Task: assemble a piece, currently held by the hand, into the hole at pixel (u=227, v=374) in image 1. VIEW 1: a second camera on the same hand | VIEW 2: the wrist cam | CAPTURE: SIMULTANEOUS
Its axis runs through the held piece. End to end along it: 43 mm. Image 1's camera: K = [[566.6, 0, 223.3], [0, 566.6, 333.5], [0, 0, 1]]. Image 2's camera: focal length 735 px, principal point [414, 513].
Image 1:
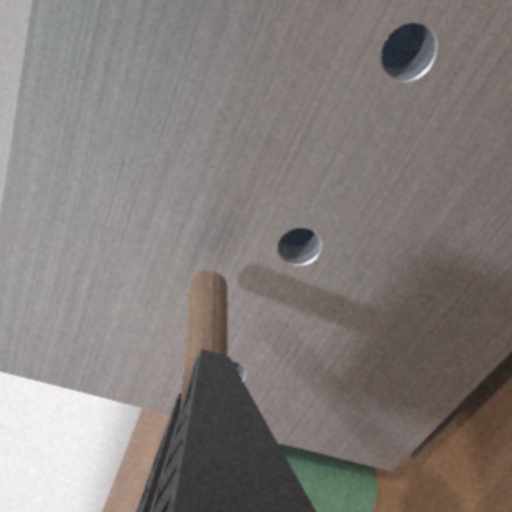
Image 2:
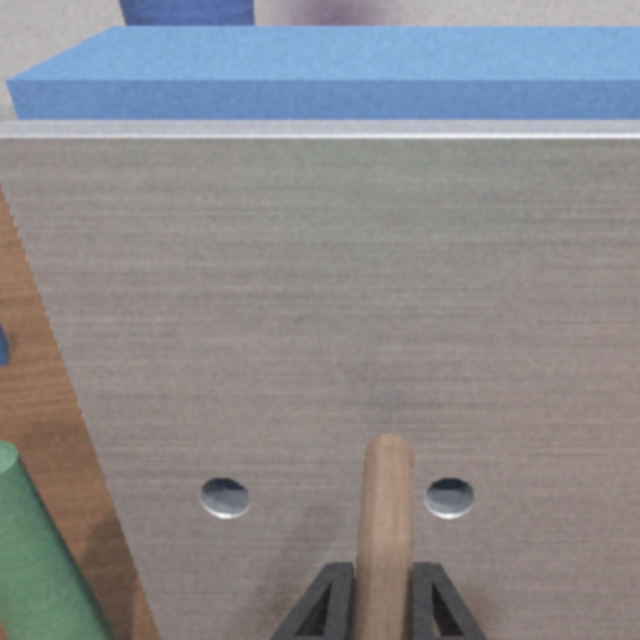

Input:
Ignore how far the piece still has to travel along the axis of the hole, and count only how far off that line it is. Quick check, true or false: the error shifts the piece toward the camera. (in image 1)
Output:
True
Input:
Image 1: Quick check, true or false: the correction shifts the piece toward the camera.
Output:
False
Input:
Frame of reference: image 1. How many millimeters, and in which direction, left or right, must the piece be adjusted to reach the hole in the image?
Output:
4.4 mm, right
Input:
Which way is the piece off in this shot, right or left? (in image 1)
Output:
It's off to the left.
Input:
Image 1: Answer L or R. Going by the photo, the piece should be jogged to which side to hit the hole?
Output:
R
